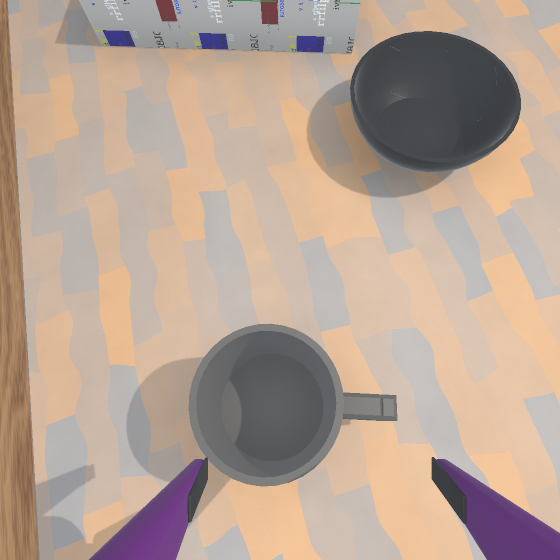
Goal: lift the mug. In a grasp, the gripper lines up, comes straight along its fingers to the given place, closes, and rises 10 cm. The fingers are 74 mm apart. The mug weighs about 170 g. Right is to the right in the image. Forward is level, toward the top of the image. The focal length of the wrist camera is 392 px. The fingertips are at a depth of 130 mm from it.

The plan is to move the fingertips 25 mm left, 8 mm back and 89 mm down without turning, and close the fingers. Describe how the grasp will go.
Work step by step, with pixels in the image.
Open fingertips: (192, 465) and (329, 465)
Their height above the table: 30 mm
Way in: clear.
The fingers overlap it by 20 mm from their tips.
They only catch its edge, so the first finger pushes it aside.
Answer: A finger catches its edge, and pushes it aside.

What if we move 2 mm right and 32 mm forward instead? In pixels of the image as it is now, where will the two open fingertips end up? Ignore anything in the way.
(218, 371) and (425, 370)

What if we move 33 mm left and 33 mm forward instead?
(122, 368) and (326, 367)

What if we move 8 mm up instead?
(203, 469) and (440, 469)

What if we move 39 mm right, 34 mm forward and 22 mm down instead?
(317, 372) and (498, 371)

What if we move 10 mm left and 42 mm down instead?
(204, 457) and (375, 456)

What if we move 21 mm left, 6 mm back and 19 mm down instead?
(160, 480) and (358, 480)
